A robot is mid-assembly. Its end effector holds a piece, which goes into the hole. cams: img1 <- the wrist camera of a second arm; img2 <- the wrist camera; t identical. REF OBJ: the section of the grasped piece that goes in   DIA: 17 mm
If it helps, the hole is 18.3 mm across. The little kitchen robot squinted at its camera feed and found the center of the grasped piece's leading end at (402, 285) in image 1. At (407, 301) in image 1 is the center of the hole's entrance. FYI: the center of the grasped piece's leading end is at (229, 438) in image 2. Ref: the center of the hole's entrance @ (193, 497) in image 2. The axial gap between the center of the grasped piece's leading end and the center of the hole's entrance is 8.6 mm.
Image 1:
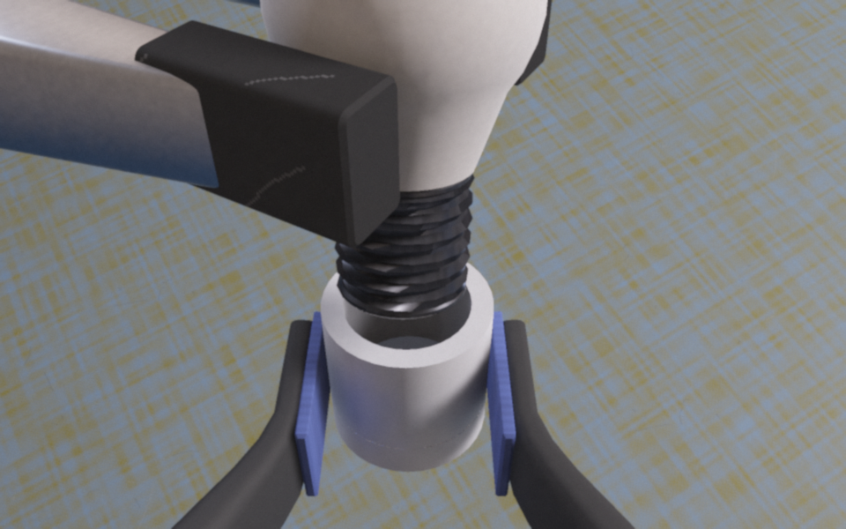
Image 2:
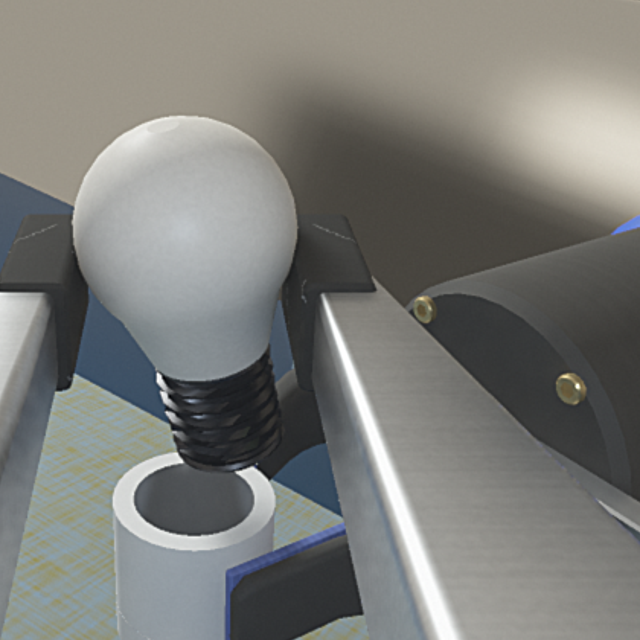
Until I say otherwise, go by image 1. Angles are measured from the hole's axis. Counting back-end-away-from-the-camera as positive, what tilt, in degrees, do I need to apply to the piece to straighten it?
-12 degrees

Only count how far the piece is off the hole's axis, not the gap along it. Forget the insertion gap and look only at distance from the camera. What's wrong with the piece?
Too close to the camera.

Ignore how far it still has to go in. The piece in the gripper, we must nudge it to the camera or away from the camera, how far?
Away from the camera, 5.9 mm.
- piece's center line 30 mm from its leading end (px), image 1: (403, 49)
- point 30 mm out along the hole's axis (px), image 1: (403, 115)
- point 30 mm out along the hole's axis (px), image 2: (194, 319)
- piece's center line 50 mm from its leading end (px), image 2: (163, 129)
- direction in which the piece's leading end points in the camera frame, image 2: [0.19, 0.86, 0.48]
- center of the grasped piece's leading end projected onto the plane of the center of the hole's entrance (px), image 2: (228, 486)
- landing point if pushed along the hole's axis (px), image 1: (403, 332)

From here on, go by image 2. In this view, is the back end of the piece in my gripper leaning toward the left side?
Yes

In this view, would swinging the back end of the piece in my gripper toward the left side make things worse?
Yes

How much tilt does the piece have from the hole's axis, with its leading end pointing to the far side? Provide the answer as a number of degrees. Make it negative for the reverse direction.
+6
